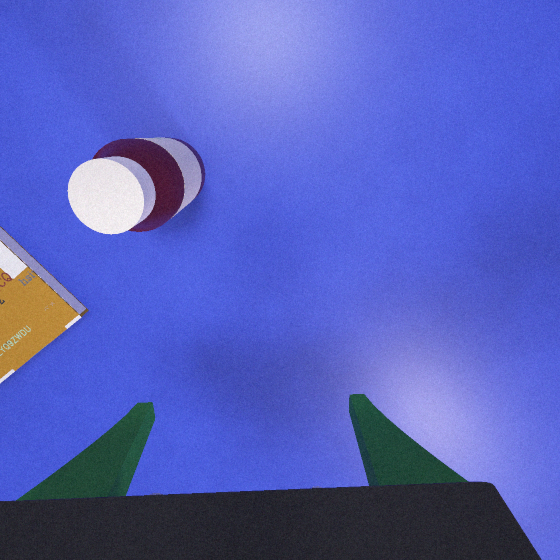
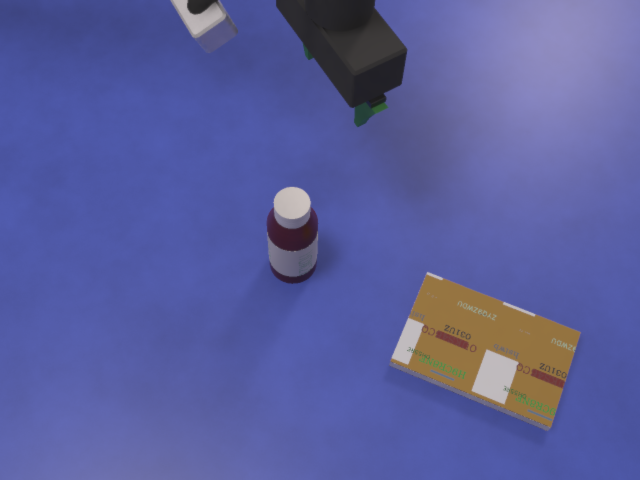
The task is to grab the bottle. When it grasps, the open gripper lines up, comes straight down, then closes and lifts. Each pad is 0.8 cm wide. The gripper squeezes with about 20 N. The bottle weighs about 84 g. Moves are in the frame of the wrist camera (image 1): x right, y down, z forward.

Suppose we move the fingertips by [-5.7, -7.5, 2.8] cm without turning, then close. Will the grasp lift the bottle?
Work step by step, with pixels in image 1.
Open fingertips: [38, 208] and [201, 202]
Their height above the table: 8.8 cm
Way in: clear.
The fingers overlap it by 1.7 cm from their tips.
Width at the pads: 2.7 cm
Once gripped, the pads press on it about 10° from head-on.
Weight: about 84 g
Center of mass: [150, 180], 0.6 cm horizontally from the middle of where it's gripped
The pads can hold that.
Answer: Yes
